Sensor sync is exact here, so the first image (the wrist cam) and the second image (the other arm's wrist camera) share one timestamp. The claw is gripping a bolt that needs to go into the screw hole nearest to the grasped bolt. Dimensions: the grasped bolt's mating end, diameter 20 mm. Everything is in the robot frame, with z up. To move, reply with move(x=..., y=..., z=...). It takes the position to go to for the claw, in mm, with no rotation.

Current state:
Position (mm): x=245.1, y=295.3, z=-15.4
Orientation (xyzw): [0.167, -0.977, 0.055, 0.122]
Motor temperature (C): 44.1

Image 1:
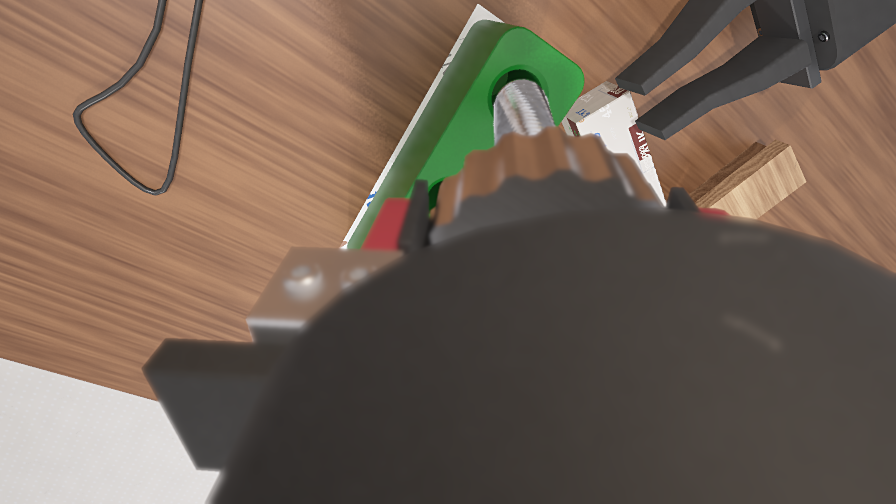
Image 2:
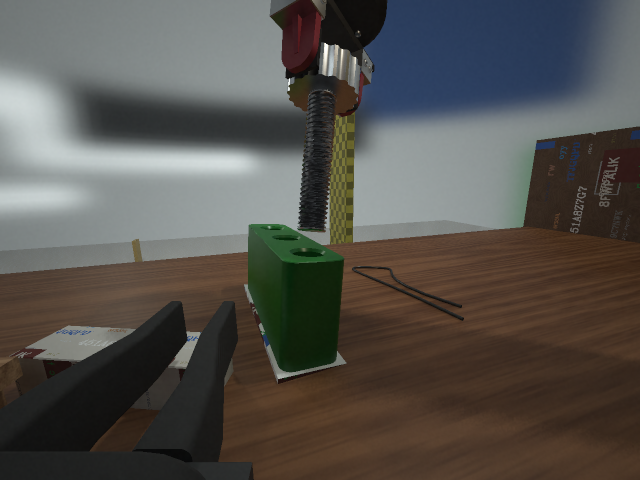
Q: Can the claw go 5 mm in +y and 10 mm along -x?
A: move(x=235.1, y=300.3, z=-15.4)
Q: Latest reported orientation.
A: [0.167, -0.977, 0.055, 0.122]
